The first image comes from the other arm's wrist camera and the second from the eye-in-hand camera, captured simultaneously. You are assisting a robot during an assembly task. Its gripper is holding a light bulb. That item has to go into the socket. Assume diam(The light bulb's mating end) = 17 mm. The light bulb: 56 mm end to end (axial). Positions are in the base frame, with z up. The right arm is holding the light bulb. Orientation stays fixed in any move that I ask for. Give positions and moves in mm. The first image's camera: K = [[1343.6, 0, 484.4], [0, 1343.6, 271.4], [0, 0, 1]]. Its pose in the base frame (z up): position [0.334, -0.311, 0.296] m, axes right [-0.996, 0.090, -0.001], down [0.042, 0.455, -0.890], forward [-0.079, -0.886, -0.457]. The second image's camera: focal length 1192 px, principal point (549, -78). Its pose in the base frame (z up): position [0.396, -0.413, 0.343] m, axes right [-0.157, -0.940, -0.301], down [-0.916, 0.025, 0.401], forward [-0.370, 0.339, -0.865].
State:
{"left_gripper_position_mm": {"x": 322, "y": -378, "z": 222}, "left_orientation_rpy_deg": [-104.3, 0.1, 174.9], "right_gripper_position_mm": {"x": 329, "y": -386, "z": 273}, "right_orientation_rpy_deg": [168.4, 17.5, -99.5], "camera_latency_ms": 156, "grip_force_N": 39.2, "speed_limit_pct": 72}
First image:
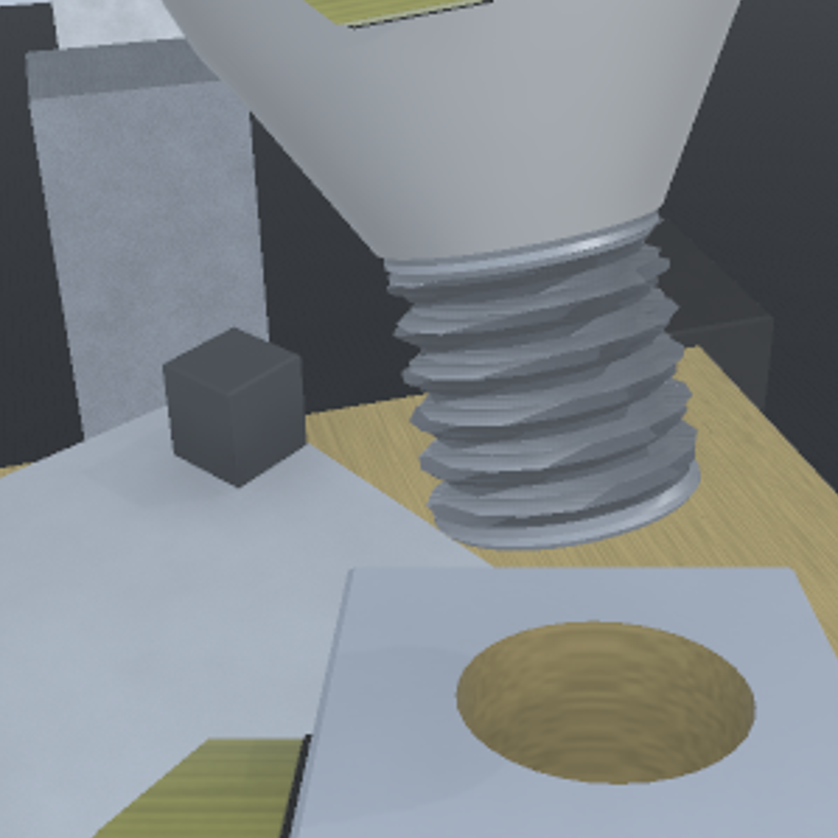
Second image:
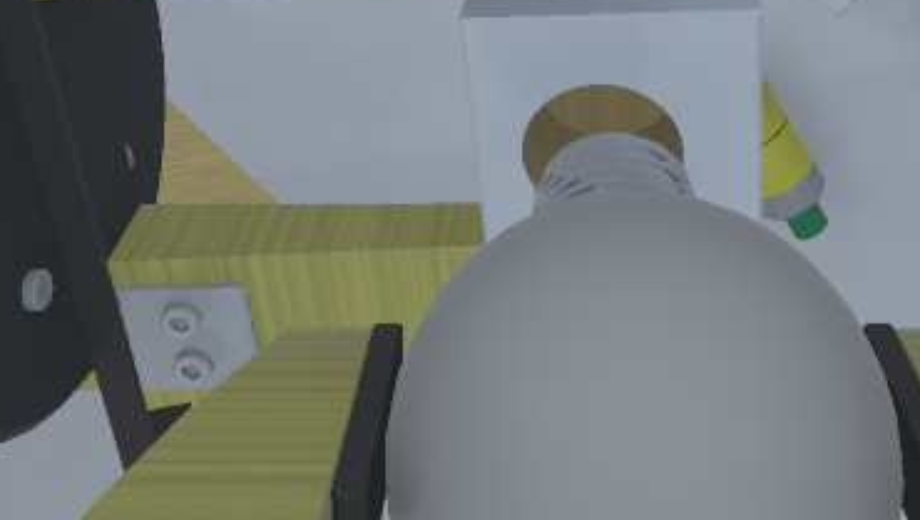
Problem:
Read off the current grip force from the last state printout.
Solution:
39.2 N
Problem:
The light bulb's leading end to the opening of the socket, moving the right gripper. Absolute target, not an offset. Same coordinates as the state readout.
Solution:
{"x": 327, "y": -381, "z": 262}
